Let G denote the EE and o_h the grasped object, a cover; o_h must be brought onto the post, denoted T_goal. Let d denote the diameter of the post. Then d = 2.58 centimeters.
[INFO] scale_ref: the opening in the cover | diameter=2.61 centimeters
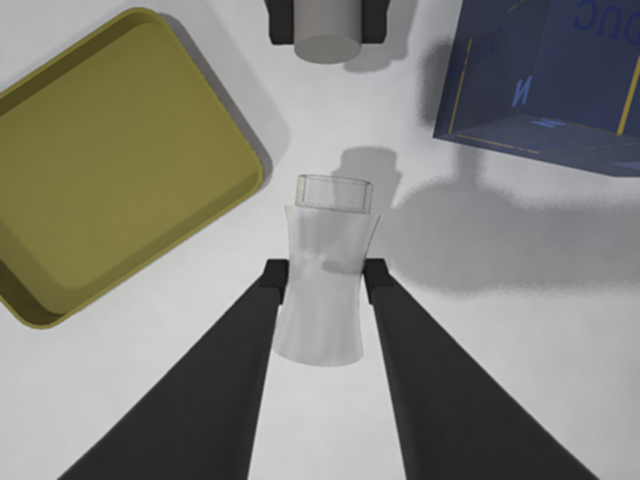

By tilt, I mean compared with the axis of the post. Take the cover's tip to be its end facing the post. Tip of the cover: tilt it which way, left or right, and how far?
7° to the left
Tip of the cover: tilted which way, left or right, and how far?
7° to the right
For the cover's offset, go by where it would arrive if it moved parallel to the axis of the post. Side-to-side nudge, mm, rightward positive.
-3 mm
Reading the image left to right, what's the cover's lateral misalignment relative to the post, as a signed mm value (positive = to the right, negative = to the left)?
+3 mm
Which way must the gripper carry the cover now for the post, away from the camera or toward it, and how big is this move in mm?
Toward the camera, 9 mm.
